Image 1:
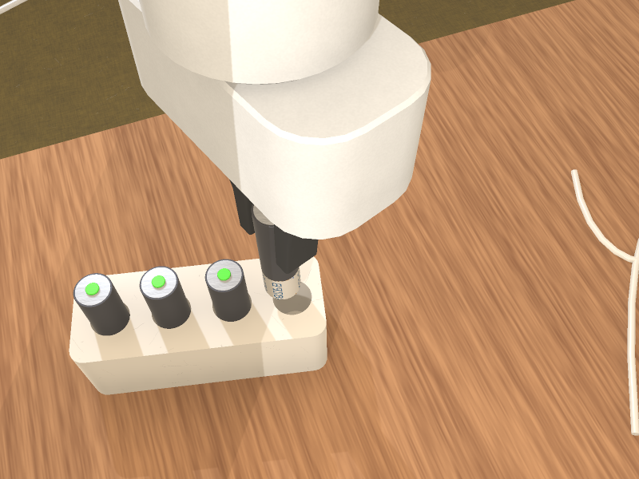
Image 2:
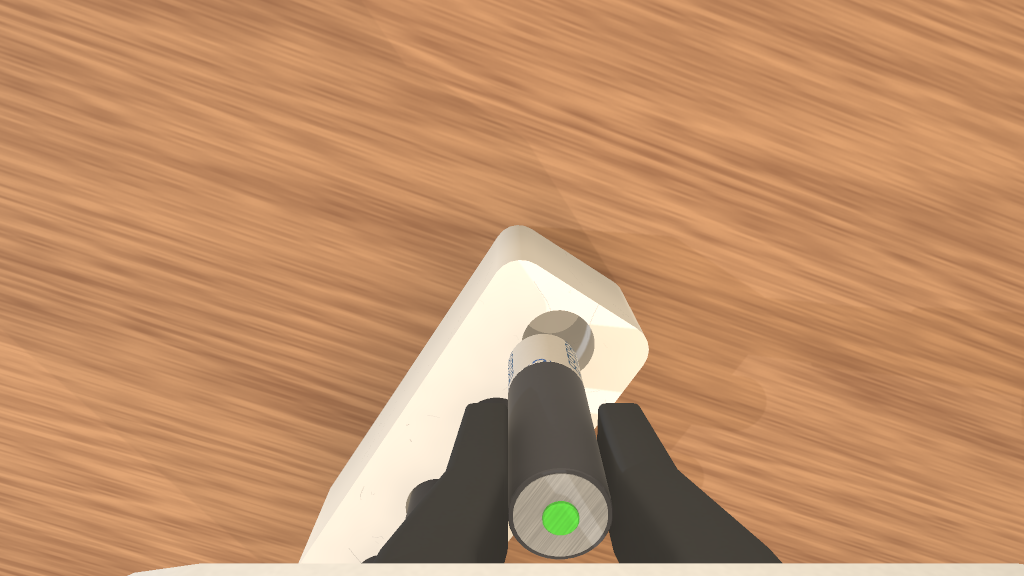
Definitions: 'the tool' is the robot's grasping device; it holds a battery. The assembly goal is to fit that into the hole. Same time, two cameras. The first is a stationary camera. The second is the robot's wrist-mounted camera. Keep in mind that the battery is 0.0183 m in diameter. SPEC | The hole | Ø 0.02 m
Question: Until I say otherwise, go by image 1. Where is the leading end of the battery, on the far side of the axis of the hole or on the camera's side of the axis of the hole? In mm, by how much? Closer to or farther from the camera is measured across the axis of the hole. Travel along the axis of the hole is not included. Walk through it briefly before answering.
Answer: Image 1: tip at (282, 283), hole at (292, 297)
Image 2: tip at (542, 366), hole at (558, 344)
Let g be the gap along the axis, d the offset away from image 1's camera, and s the offset to the right in image 1
s ≈ -4.0 mm
In image 1 it looks 7.3 mm out along the axis: 0.47 g + 0.88 d + 0.01 s = 7.3
In image 2 it looks 4.8 mm out along the axis: 0.37 g - 0.63 d - 0.68 s = 4.8
Solving: g = 10.4 mm, d = 2.8 mm
Answer: Far side, 2.8 mm
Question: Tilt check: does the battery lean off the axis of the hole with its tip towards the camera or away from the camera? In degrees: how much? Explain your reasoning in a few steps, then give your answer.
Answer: If it were straight, the battery would be seen about 29° from end-on
It's seen about 29° from end-on
Its back end leans 29 - 29 = 0°
Answer: 0°
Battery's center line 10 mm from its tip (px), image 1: (281, 273)
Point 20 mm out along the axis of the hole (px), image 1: (290, 277)
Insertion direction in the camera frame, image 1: [0.02, 0.55, 0.84]
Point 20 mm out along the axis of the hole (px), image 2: (563, 374)
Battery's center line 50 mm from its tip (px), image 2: (555, 469)
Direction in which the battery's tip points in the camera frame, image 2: [0.00, -0.29, 0.96]
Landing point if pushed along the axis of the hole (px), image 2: (541, 351)
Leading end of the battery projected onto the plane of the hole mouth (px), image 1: (283, 293)
